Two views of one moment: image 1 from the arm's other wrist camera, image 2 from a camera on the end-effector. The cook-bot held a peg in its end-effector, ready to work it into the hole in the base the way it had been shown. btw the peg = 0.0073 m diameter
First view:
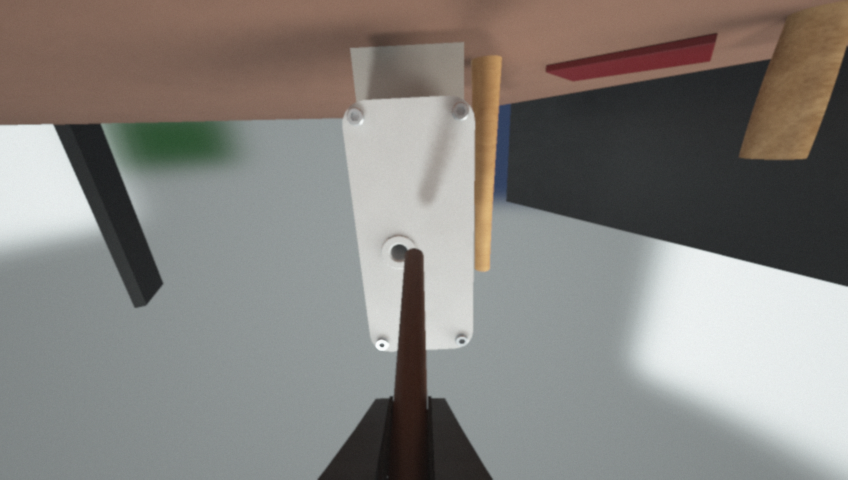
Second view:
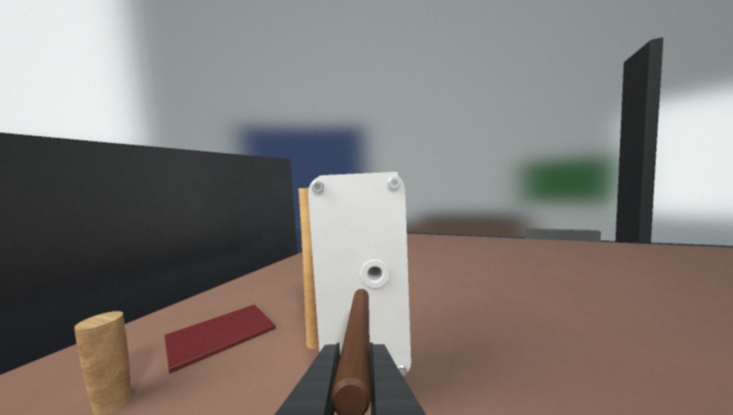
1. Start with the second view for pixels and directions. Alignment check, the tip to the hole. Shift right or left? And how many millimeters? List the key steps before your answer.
Tip at (361, 296), hole at (374, 274)
Gap along the axis ≈ 14.7 mm
Pushed straight in, it lands at (361, 283)
Its miss has a component of 13.1 px left
Scale that way ≈ 1.9 px/mm
Offset = 13.1 / 1.9 = 6.9 mm
Answer: 6.9 mm right
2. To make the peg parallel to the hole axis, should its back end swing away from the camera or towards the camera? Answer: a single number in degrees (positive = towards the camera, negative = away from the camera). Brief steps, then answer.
Tip at (361, 296)
50 mm back along its center line: (356, 344)
If it were straight, that would be at (357, 378)
The difference has a component of 32.4 px towards the camera
At about 3.46 px/mm, that's 32.4 / 3.46 = 9.4 mm
Its back end leans asin(9.4 / 50) = 11° that way, so its tip points away from the camera
Answer: -11
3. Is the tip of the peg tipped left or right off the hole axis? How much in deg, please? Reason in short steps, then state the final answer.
Tip at (361, 296)
50 mm back along its center line: (356, 344)
If it were straight, that would be at (357, 378)
The difference has a component of 0.2 px left
At about 3.69 px/mm, that's 0.2 / 3.69 = 0.1 mm
Its back end leans asin(0.1 / 50) = 0° that way
Answer: 0°
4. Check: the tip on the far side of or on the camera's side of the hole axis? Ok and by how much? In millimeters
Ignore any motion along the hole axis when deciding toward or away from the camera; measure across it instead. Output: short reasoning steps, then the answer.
The second view: tip at (361, 296), hole at (374, 274)
The first view: tip at (414, 255), hole at (399, 252)
Let g be the gap along the axis, d the offset away from the second view's camera, and s the offset to the right in the second view
s ≈ -6.9 mm
In the second view it looks 9.3 mm out along the axis: 0.35 g + 0.93 d + 0.07 s = 9.3
In the first view it looks -0.2 mm out along the axis: 0.38 g - 0.9 d + 0.19 s = -0.2
Solving: g = 14.7 mm, d = 5.0 mm
Answer: 5.0 mm to the far side
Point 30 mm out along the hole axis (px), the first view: (392, 286)
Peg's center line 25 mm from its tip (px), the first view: (413, 300)
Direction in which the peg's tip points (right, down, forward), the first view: [-0.01, -0.51, 0.86]
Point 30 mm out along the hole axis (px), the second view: (377, 301)
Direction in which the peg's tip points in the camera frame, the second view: [0.01, 0.09, 1.00]
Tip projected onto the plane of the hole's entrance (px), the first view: (414, 241)
